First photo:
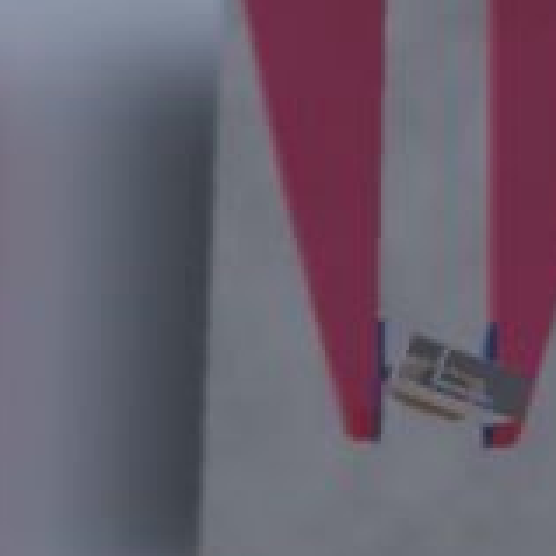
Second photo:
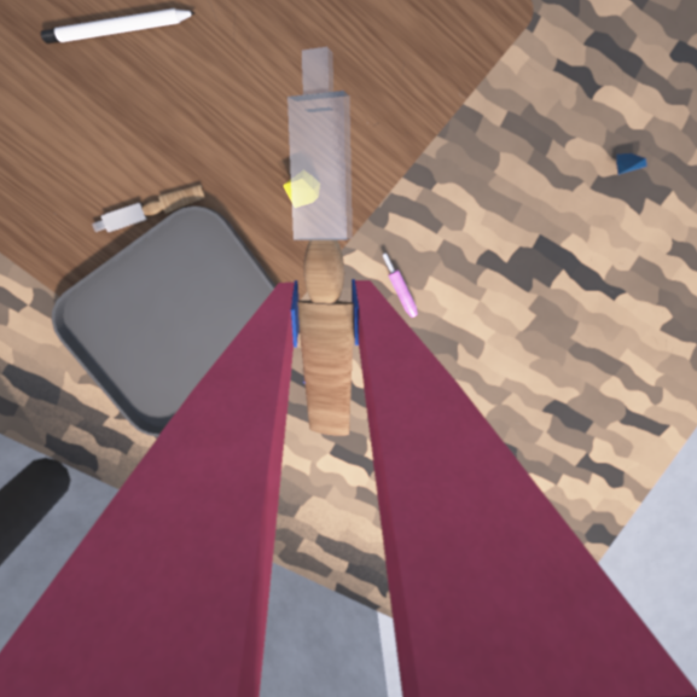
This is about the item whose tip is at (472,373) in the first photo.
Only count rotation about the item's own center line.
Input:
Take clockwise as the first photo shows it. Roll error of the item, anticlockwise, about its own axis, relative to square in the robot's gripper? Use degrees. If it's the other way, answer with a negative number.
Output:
-18.6
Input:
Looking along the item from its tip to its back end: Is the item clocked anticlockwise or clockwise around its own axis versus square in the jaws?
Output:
clockwise
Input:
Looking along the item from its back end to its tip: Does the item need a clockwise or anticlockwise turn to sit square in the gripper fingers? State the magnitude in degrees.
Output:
18.6 degrees clockwise
